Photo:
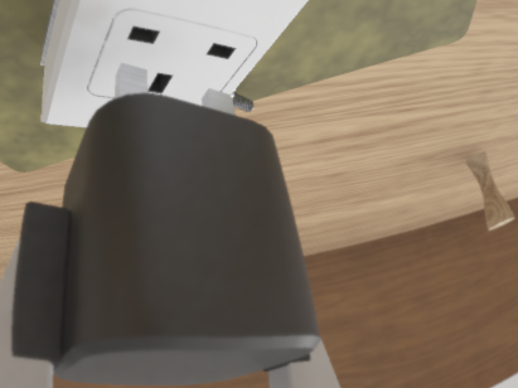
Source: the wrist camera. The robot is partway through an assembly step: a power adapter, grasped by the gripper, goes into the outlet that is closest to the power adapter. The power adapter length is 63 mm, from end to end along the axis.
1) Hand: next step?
Tilt the power adapter's tail end 3° right and 10° to the far side, pivoting on its tip. Move the power adapter 4.3 mm right. Then guide it straight in.

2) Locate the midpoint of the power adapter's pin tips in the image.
x=160, y=109

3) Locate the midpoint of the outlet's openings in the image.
x=169, y=66

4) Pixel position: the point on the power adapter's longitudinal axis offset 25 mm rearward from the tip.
x=164, y=193

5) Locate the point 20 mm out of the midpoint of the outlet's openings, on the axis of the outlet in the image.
x=180, y=128

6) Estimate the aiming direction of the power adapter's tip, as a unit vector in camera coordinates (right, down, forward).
[-0.05, -0.78, 0.62]

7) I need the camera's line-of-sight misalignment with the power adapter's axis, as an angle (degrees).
45

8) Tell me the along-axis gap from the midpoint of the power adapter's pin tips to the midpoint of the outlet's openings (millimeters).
13.8

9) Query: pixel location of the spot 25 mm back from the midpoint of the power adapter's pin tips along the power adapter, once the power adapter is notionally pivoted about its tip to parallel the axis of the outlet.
x=172, y=201

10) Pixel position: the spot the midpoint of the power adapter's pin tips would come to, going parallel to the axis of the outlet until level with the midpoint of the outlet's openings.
x=154, y=68

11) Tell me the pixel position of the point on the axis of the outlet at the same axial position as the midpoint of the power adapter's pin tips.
x=176, y=107

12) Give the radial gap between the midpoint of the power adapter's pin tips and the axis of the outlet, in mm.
4.3
